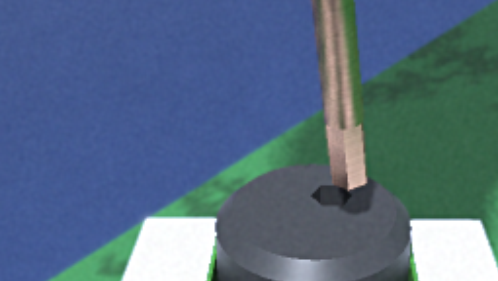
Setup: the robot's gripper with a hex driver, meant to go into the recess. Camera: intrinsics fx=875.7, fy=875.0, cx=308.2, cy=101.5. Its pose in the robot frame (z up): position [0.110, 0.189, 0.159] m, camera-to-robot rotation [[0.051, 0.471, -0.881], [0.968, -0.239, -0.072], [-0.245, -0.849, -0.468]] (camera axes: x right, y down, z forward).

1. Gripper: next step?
Swing the hex driver's back end 6° right and 4° farther from the camera, pivoting on its tip. Turn it 23° clockwise, as seen from its back end. Shift the hex driver 2.5 mm left and 5.6 mm farther from the camera. Then guide it straight in.
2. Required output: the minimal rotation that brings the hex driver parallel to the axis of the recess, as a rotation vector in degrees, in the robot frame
[-6, -3, 1]
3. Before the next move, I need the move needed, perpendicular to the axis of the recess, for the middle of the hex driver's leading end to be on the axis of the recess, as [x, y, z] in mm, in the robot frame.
[-5.8, -1.9, 0.5]
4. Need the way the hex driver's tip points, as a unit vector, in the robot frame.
[-0.06, -0.14, -0.99]
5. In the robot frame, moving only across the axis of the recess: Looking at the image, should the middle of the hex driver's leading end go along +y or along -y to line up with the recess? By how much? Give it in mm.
1.9 mm -y
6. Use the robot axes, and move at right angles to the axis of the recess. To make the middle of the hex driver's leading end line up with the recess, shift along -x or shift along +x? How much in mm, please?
5.8 mm -x
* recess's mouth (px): (331, 195)
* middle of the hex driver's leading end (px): (350, 179)
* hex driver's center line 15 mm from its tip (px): (341, 85)
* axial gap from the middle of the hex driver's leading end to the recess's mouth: 6.4 mm
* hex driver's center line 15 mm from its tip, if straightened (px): (353, 81)
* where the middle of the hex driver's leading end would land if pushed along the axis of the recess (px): (348, 218)
